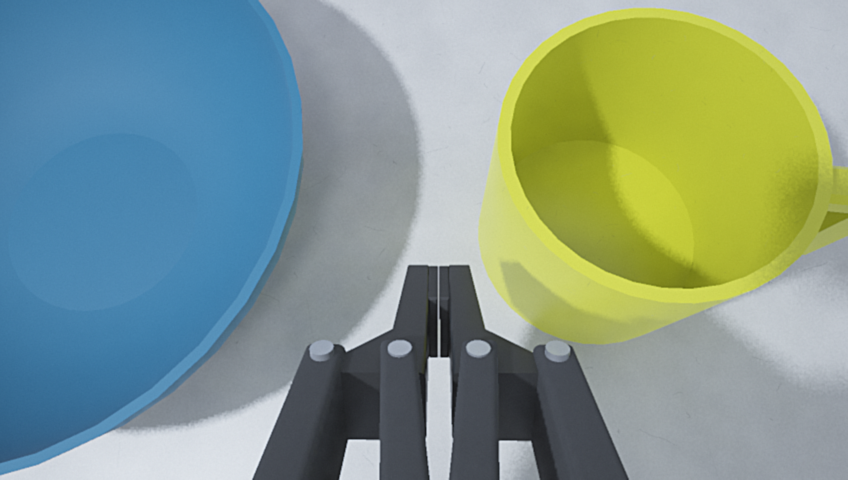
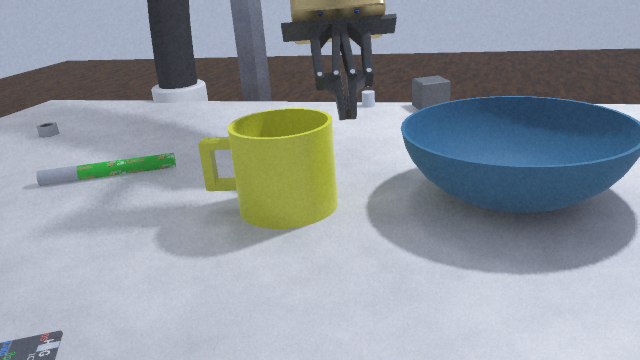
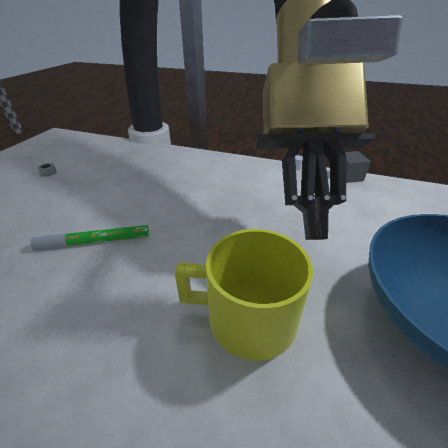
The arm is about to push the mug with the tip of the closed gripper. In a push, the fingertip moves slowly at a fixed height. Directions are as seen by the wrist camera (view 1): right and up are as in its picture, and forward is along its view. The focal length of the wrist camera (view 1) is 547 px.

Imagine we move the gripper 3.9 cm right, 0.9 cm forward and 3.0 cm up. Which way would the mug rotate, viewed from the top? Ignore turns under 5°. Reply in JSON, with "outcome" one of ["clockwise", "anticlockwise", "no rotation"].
{"outcome": "clockwise"}

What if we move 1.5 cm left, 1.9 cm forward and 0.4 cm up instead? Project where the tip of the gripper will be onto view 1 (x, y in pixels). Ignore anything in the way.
[388, 273]

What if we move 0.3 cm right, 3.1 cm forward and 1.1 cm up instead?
[444, 250]

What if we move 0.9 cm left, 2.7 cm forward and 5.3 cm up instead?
[407, 116]

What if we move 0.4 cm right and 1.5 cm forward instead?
[452, 288]
